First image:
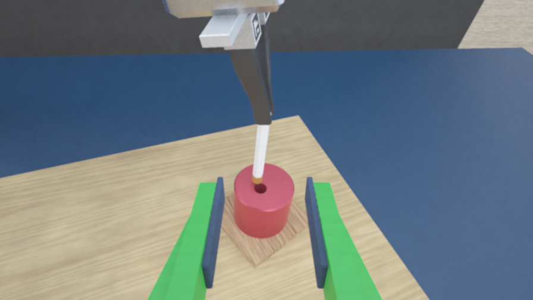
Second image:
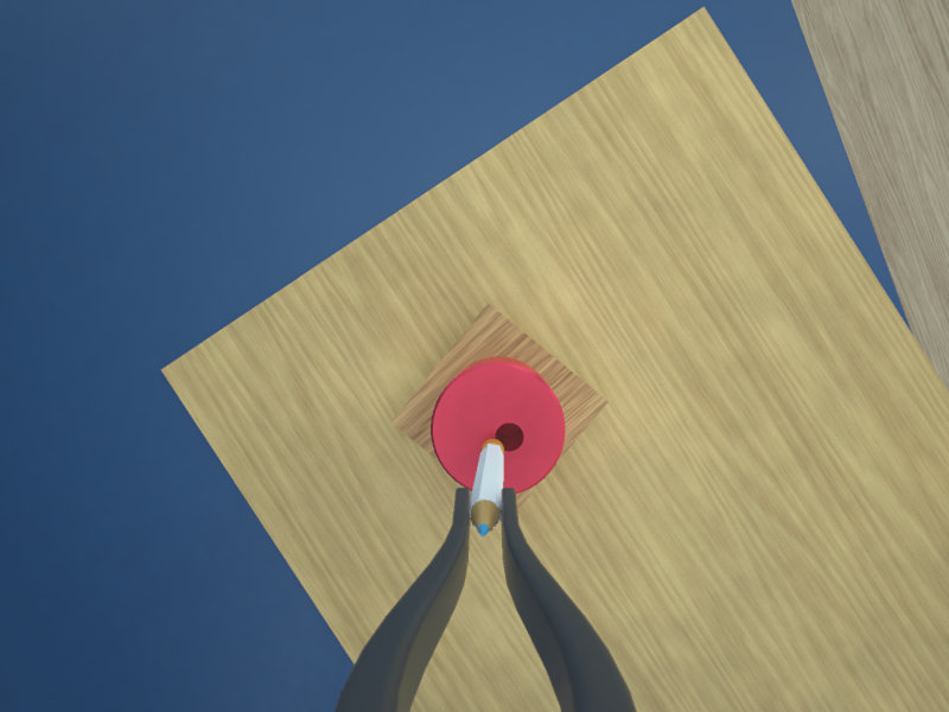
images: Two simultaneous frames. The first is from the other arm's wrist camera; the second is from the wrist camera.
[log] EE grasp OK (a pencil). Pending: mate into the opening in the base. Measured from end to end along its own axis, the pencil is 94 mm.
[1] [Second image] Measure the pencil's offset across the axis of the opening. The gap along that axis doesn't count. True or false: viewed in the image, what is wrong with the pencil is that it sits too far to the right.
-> False
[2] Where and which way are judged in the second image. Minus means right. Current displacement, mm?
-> 6.8 mm
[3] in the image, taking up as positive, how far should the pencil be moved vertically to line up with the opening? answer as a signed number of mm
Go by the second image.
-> +4.8 mm
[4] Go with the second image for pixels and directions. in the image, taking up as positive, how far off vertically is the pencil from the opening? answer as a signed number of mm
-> -4.8 mm
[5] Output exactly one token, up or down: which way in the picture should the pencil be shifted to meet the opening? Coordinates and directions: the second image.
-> up
